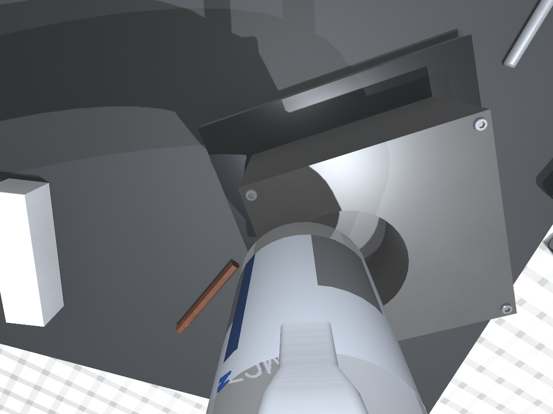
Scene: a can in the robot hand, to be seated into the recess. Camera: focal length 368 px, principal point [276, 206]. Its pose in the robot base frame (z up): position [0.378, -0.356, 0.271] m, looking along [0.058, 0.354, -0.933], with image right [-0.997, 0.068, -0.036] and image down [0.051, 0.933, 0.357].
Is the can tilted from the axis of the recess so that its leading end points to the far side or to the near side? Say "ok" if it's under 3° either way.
ok

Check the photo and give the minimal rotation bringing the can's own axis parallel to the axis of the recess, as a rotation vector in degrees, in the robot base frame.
[-1, 0, 0]

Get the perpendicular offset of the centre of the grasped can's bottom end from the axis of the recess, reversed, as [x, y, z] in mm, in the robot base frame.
[-23.5, 0.3, 0.0]

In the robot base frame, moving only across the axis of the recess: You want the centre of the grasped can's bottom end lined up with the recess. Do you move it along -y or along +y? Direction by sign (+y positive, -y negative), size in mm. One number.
+0.3

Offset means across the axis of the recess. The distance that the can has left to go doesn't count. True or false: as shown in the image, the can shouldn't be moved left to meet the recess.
True

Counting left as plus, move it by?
-23.3 mm

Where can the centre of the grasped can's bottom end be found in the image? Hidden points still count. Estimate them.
[303, 278]

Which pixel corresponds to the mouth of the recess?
[346, 267]

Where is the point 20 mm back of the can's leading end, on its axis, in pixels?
[305, 300]

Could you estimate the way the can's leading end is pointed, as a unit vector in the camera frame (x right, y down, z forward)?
[0.03, -0.34, 0.94]

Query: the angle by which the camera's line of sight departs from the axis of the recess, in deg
31

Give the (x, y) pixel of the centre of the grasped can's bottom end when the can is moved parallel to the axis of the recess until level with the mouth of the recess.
[303, 268]
